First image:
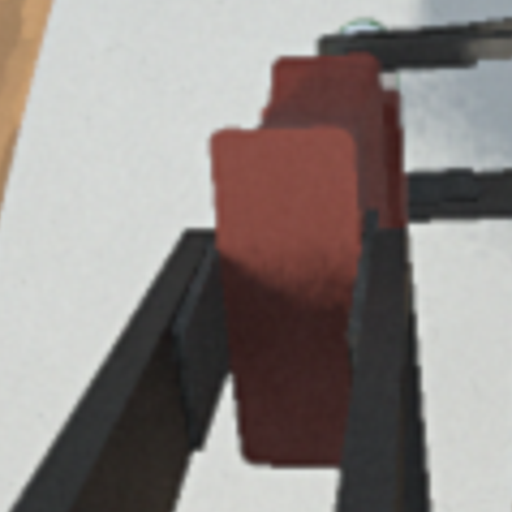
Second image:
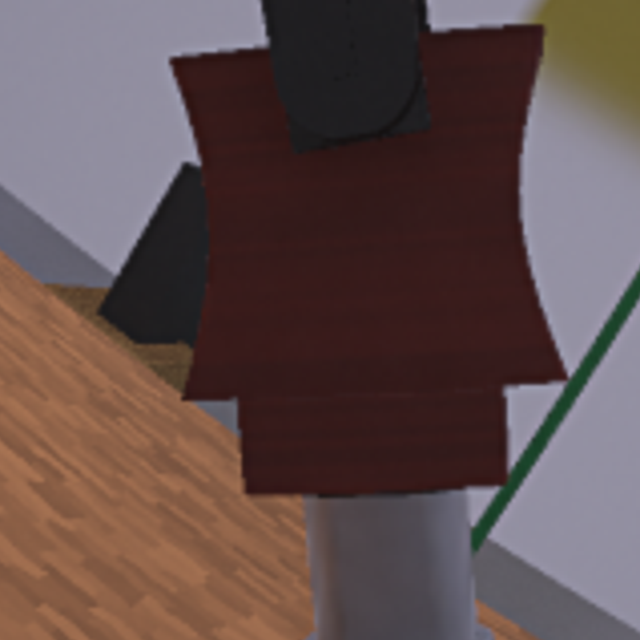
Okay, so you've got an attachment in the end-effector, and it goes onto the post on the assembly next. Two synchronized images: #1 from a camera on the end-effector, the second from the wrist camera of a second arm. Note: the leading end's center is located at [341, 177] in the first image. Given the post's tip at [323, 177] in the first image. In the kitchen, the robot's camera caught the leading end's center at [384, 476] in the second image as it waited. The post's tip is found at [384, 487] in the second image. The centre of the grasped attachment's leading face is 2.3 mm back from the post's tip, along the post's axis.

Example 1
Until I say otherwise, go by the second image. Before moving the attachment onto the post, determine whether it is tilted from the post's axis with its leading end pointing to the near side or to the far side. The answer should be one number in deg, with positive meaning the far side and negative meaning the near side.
-0.1
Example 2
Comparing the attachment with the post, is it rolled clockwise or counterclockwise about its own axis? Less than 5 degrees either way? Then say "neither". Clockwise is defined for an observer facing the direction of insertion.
neither
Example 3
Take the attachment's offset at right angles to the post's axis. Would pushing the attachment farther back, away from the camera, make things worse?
No
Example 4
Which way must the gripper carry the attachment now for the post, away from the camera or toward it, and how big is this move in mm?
Away from the camera, 4 mm.
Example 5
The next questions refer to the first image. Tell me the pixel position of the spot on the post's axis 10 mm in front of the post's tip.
[316, 193]
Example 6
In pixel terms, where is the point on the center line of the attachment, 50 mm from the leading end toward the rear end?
[305, 277]
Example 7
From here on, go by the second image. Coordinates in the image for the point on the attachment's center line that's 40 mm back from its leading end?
[366, 204]
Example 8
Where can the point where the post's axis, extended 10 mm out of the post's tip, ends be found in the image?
[379, 422]
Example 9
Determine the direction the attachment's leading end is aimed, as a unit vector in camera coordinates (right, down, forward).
[0.07, 0.99, -0.08]
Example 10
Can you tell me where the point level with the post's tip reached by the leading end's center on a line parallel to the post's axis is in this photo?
[385, 492]
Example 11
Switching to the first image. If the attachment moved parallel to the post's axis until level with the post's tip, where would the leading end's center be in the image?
[342, 173]
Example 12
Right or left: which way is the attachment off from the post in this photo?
It's off to the right.
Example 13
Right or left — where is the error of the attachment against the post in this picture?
Right
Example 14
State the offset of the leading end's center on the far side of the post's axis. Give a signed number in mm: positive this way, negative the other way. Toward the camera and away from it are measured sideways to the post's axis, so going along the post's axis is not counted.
-2
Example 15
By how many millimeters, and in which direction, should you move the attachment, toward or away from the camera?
2 mm away from the camera
